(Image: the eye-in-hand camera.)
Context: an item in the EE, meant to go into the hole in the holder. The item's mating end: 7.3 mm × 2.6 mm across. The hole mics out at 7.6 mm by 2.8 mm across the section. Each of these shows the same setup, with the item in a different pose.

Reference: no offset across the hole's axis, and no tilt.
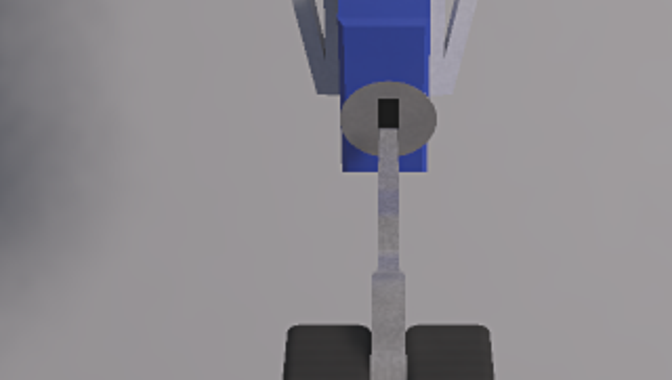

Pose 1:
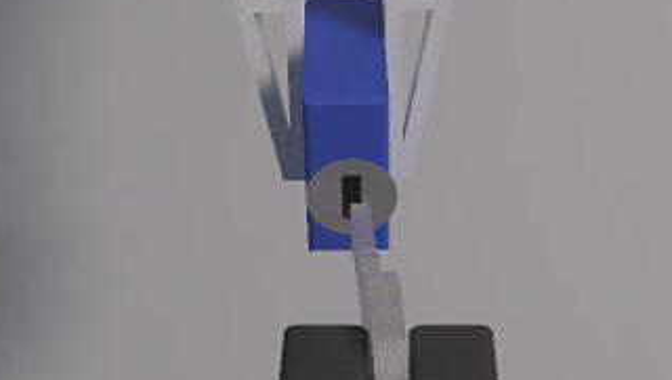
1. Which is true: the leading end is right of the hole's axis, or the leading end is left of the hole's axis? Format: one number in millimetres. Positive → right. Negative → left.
+1.0
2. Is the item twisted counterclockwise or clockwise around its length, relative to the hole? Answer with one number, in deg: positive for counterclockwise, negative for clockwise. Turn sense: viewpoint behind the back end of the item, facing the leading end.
0
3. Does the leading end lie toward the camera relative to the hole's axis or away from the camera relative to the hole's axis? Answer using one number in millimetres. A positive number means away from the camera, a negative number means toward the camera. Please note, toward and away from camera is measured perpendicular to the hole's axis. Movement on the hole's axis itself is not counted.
-0.9
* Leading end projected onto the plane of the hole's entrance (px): (358,192)

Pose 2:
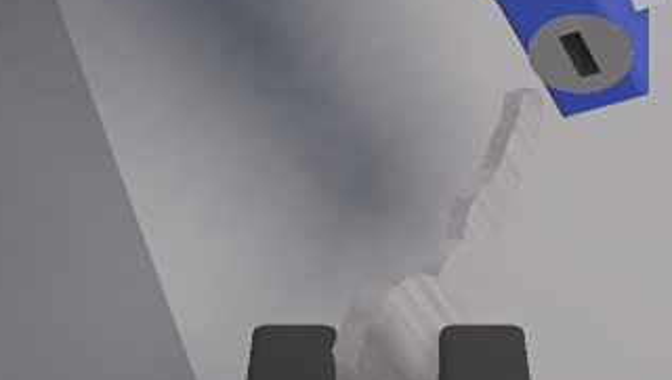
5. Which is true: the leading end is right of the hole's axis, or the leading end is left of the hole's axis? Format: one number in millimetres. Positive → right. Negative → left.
-5.8
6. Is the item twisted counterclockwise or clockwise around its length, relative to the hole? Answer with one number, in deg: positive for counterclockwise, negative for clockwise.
-3
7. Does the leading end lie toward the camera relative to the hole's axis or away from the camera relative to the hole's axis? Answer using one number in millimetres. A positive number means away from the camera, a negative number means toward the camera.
+2.0
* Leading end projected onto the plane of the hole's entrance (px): (533,63)

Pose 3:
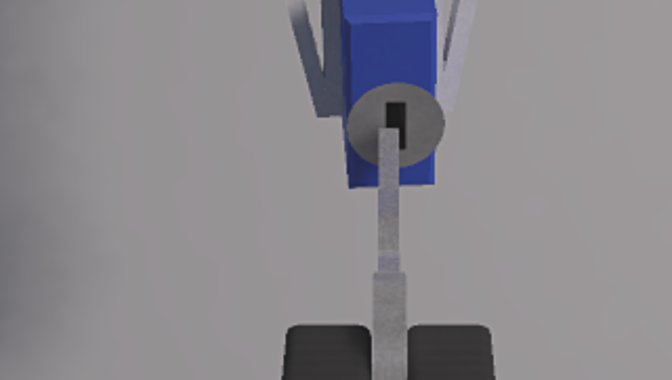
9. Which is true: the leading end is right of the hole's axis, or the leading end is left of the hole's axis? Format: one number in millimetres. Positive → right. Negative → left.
-1.1
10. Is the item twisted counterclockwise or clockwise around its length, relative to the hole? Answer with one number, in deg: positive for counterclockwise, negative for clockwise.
-1
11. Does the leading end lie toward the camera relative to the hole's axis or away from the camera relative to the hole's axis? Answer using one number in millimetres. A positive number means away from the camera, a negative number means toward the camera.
+0.8
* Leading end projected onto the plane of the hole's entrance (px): (388,132)

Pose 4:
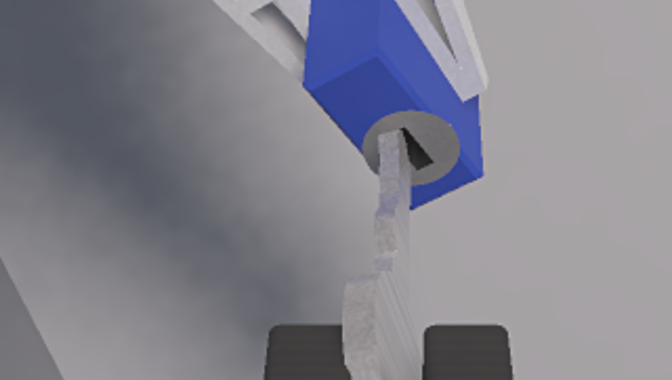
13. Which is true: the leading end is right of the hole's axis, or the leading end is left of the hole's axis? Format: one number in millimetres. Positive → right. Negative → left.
-2.3
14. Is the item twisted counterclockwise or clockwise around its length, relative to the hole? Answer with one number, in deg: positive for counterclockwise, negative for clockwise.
-17
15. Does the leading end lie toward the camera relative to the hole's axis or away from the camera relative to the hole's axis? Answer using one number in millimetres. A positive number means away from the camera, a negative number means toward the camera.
-2.1
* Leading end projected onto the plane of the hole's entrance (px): (394,136)

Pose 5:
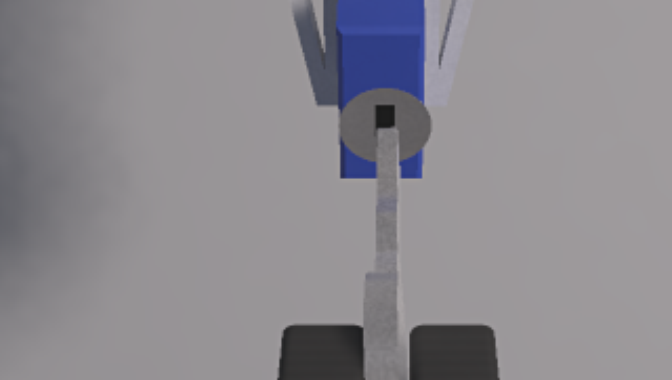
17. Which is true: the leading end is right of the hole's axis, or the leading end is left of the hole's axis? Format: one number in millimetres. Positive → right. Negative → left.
+0.4
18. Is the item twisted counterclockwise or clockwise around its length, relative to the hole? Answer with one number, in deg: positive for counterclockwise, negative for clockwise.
+4
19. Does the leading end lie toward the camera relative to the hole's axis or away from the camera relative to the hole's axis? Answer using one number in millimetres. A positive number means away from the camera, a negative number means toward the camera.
-5.3
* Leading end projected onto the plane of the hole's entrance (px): (388,95)

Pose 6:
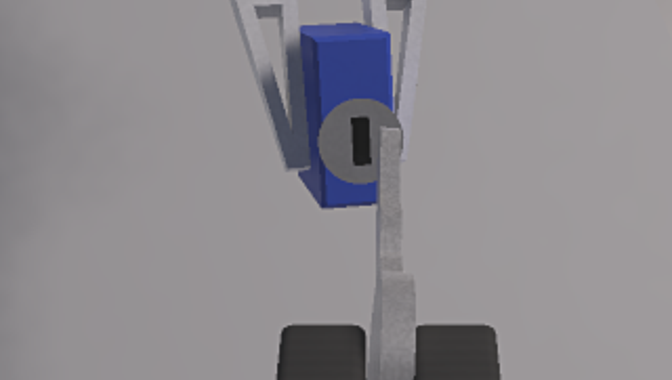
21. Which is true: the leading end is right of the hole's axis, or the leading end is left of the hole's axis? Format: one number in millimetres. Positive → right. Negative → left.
-0.2
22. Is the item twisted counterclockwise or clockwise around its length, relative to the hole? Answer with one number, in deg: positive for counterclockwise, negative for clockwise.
-5
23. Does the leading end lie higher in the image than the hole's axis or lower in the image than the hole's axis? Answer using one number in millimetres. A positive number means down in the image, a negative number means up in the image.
-4.3
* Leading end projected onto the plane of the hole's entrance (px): (360,113)

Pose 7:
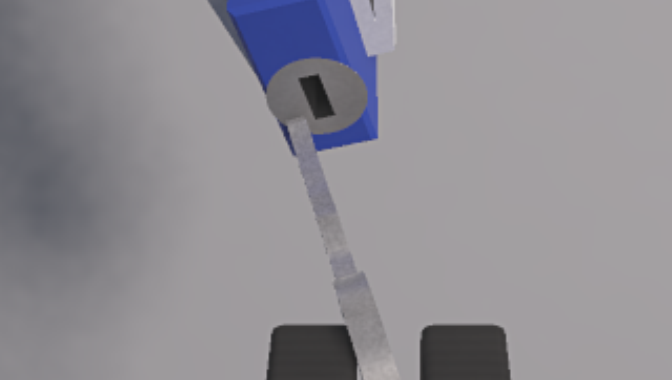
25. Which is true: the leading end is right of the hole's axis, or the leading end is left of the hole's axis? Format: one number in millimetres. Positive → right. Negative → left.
-2.6
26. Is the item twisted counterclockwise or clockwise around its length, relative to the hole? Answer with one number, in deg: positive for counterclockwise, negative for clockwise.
-6
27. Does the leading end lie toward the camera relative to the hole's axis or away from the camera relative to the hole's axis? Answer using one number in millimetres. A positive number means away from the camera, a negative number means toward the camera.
+4.6
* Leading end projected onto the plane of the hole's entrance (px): (296,121)
